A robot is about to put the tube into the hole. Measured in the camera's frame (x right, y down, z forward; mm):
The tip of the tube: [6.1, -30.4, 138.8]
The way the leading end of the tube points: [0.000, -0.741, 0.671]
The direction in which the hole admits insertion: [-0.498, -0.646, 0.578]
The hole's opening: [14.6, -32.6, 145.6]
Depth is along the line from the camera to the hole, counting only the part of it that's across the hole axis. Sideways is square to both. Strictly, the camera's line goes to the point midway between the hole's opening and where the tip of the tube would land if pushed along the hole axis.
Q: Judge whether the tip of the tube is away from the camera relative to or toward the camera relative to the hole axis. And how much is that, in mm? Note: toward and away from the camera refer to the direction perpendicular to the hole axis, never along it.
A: toward, 9.4 mm

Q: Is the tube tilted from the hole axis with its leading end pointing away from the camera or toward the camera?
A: away

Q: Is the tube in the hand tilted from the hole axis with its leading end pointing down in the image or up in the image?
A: up
